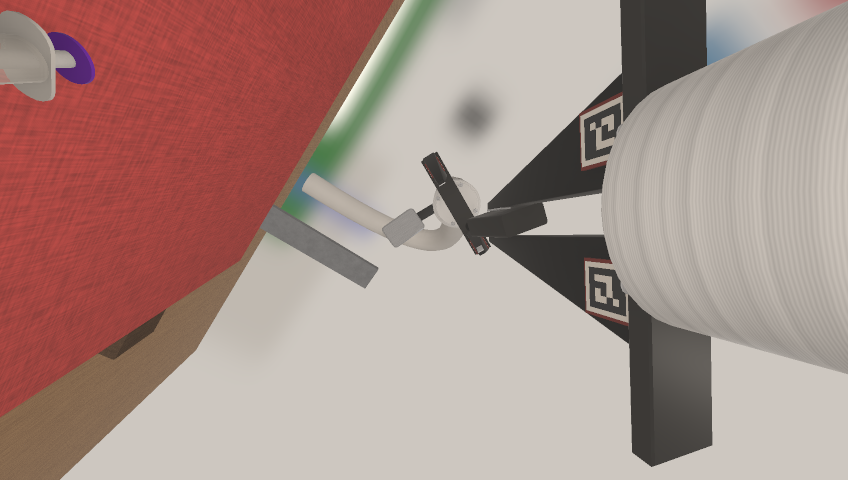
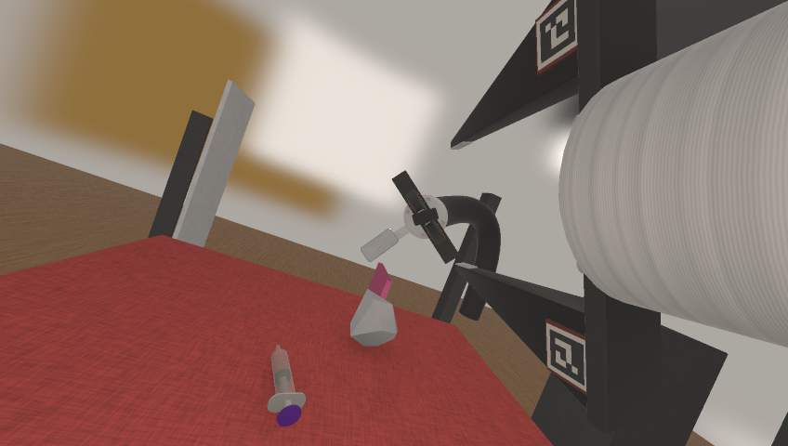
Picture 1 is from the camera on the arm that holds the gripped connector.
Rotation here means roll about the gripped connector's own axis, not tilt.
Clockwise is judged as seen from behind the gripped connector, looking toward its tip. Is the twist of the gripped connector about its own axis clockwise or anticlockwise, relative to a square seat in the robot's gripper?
Anticlockwise
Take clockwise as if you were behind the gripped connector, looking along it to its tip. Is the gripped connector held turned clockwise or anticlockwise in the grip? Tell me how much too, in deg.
15° anticlockwise
